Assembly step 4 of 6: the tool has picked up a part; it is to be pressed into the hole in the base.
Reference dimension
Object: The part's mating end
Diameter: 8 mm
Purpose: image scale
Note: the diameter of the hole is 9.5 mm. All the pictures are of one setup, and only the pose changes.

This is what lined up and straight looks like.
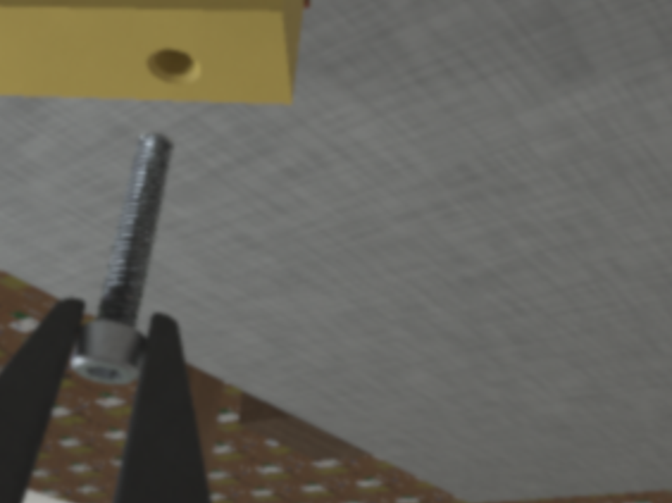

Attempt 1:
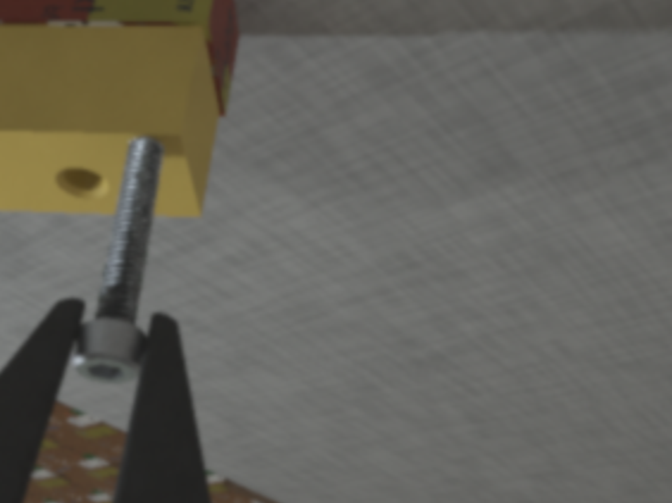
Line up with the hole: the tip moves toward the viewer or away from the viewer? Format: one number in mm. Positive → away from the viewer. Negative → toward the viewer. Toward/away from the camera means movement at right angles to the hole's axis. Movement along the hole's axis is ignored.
20
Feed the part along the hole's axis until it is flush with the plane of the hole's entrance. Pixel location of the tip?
(147, 146)
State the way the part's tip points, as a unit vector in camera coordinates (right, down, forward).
[0.05, -0.79, 0.62]

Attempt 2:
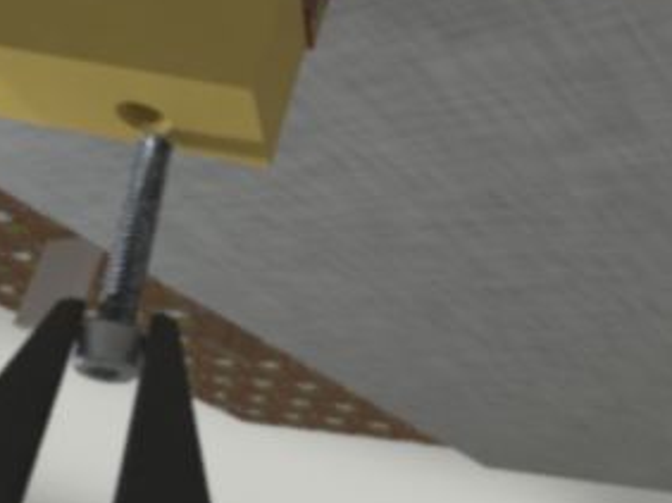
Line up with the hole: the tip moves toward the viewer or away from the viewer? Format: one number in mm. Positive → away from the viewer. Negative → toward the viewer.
-5
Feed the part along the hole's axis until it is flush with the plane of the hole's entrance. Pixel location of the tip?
(159, 134)
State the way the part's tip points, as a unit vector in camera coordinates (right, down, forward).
[0.11, -0.81, 0.57]

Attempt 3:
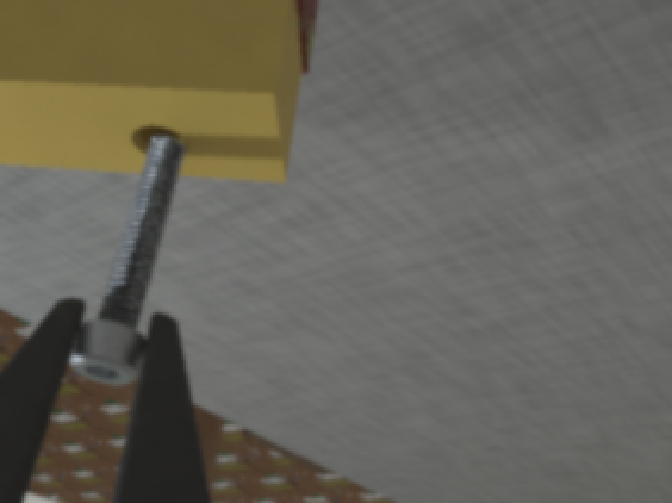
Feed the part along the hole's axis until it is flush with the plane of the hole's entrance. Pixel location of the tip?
(169, 144)
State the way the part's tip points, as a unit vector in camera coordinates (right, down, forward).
[0.16, -0.80, 0.58]

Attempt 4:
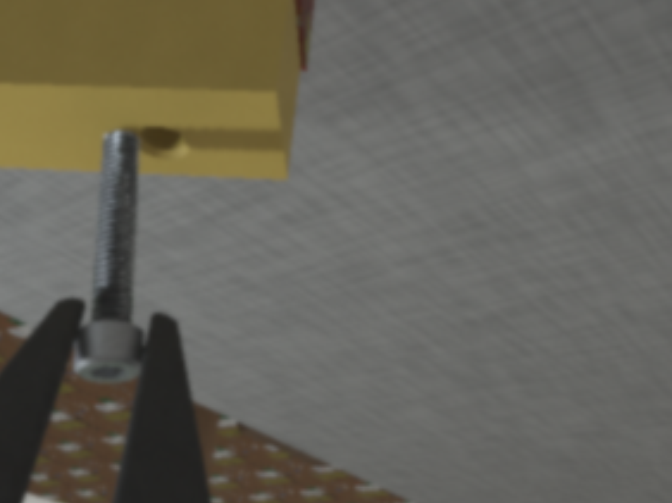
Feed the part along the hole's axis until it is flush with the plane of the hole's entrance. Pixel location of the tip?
(122, 136)
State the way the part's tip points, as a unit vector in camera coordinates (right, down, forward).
[-0.05, -0.82, 0.56]

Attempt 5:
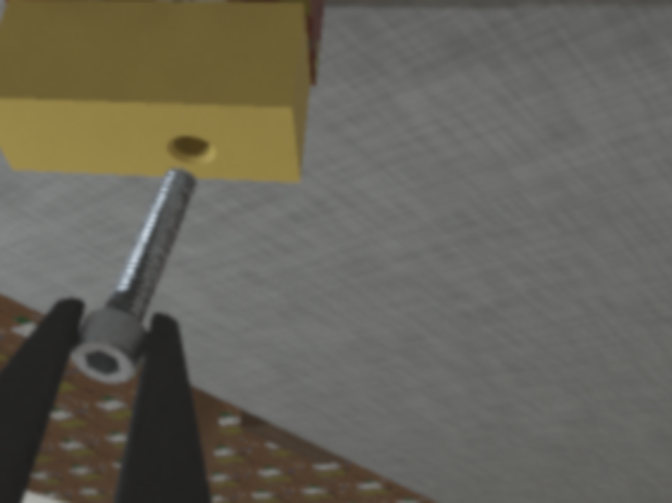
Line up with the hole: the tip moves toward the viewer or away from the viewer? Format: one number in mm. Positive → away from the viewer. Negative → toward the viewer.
13
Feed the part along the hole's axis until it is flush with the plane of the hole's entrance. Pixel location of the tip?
(193, 119)
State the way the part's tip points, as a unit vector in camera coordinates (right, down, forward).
[0.19, -0.60, 0.78]

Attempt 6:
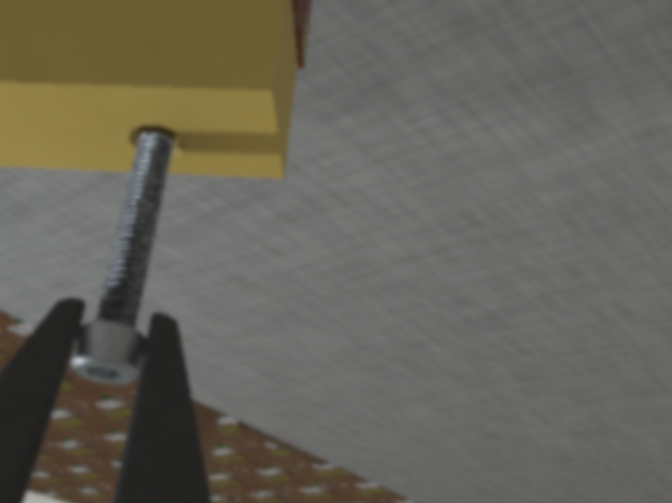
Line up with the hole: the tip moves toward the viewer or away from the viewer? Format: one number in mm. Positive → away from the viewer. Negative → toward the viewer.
0
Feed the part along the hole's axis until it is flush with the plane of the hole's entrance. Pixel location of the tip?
(156, 141)
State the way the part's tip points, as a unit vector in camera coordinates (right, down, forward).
[0.11, -0.82, 0.57]

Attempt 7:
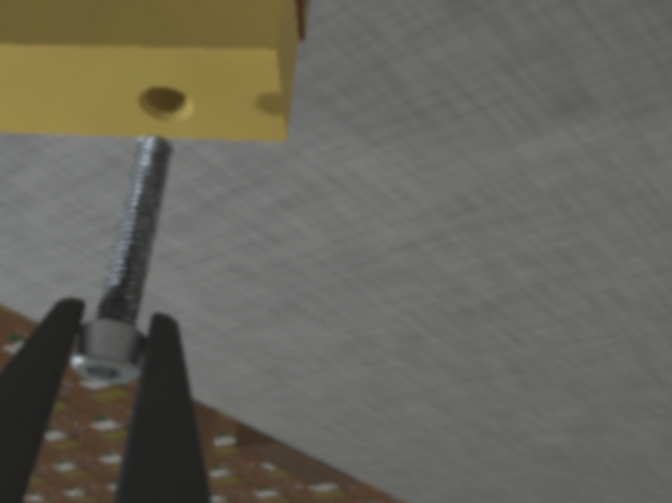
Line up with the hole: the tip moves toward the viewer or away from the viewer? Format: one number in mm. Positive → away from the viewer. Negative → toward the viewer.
0
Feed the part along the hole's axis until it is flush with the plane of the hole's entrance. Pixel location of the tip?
(165, 103)
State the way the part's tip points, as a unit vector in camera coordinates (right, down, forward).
[0.10, -0.80, 0.59]
